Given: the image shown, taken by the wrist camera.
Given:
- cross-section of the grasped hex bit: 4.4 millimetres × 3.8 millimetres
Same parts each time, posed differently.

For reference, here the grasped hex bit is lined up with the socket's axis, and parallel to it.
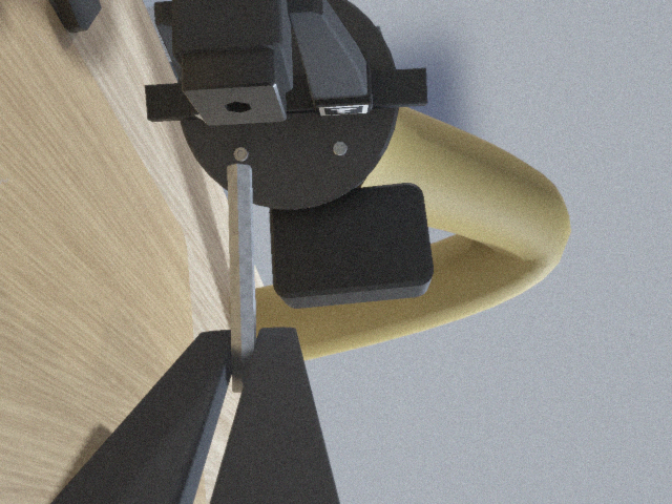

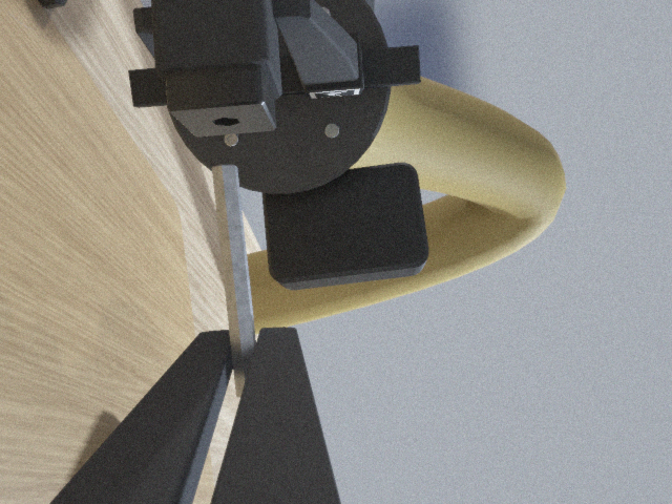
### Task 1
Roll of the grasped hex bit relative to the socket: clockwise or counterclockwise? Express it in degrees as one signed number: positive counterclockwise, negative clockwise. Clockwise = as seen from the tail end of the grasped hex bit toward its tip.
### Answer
0

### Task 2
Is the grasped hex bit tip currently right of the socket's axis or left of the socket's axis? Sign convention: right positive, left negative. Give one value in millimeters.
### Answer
-0.8

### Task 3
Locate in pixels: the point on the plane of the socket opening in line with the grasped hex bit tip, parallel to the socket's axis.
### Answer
[221, 117]

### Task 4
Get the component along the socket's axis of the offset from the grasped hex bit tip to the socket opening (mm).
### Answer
8.3 mm

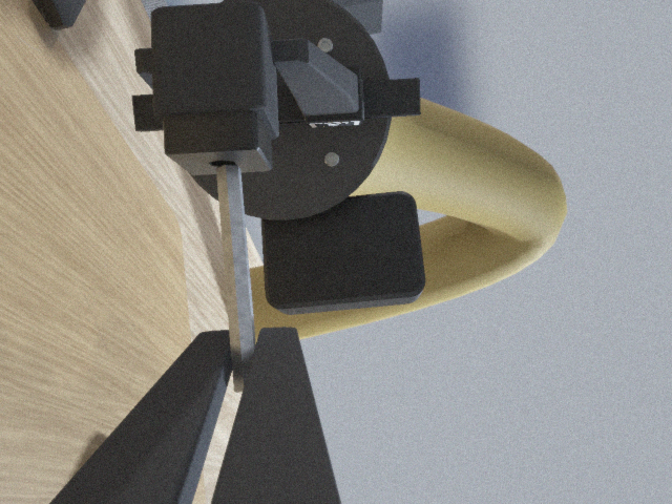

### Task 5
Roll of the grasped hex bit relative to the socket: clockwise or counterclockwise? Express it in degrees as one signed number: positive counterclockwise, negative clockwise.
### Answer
0

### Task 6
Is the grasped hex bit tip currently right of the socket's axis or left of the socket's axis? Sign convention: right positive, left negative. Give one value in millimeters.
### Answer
1.0

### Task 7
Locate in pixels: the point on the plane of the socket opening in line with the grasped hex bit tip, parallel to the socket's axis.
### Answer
[228, 164]

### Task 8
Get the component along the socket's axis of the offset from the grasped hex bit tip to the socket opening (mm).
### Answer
0.6 mm

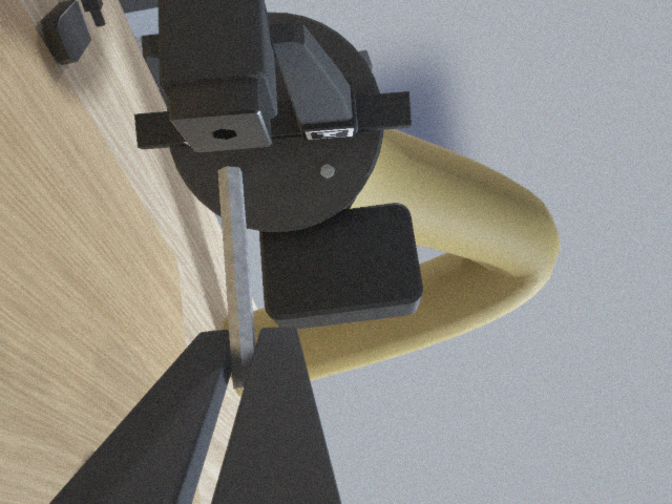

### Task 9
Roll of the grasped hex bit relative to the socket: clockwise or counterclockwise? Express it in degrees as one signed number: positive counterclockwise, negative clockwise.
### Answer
1

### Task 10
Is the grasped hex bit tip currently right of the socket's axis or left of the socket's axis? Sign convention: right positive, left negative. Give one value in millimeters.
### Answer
0.7

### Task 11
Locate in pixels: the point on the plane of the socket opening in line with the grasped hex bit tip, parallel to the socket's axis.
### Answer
[228, 132]

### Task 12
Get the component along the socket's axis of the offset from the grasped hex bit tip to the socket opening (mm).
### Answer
7.1 mm

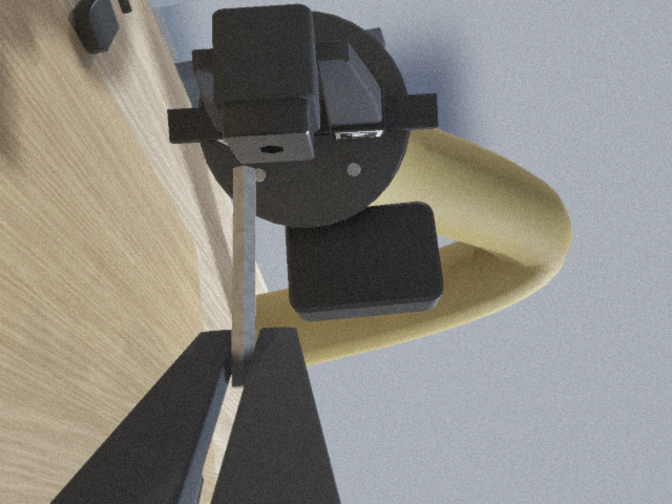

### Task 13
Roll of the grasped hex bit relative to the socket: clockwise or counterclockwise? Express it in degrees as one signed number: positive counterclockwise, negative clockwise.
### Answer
-8

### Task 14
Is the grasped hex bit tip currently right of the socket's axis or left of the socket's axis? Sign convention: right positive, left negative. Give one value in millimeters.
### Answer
-5.1

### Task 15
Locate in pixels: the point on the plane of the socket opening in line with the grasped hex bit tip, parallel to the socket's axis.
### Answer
[243, 140]

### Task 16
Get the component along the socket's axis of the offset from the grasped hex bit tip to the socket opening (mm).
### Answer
5.4 mm

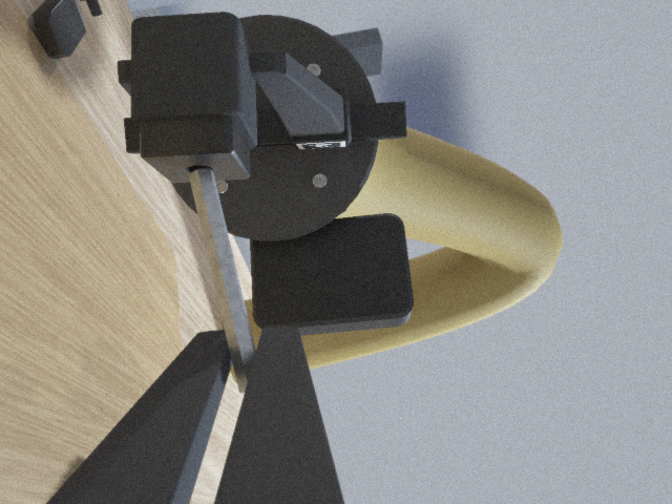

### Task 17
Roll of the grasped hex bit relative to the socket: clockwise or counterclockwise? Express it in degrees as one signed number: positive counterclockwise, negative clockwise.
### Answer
0

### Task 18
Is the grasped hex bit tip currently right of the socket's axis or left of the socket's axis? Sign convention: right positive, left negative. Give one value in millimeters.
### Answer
0.2

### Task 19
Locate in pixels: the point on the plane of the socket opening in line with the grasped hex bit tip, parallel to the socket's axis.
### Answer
[200, 166]

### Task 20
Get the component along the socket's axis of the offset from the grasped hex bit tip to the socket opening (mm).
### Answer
0.9 mm

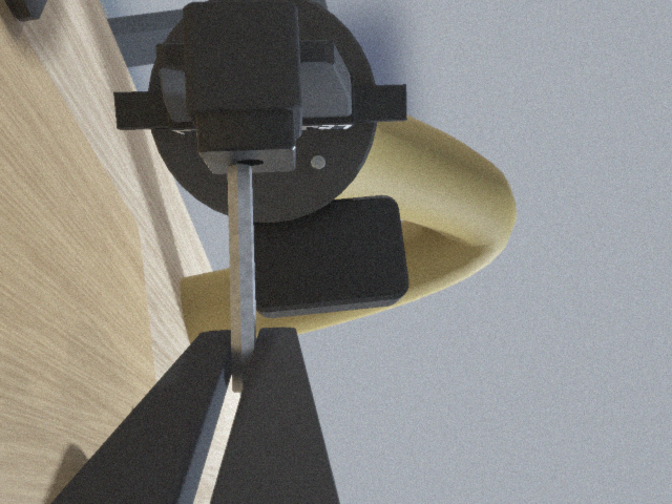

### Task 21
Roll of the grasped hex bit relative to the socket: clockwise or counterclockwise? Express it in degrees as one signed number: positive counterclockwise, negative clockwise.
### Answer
6

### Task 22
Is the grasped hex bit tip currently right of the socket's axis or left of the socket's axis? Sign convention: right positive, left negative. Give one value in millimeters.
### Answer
-1.9

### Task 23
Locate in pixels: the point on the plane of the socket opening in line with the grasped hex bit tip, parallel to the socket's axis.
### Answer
[239, 164]

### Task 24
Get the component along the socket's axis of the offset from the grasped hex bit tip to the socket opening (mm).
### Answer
0.3 mm

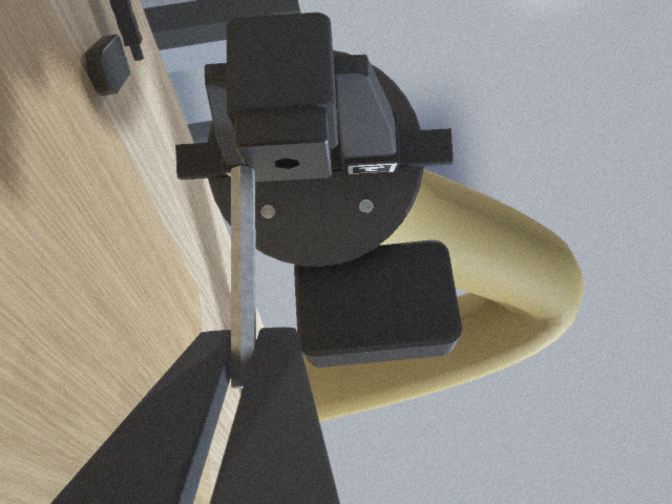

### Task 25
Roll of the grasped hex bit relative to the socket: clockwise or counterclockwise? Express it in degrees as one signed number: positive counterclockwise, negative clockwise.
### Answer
0

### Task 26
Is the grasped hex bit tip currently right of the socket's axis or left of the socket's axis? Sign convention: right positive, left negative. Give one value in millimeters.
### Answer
-7.8

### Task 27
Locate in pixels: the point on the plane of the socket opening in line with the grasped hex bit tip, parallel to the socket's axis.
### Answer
[243, 167]

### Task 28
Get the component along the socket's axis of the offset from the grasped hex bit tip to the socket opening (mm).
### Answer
0.4 mm
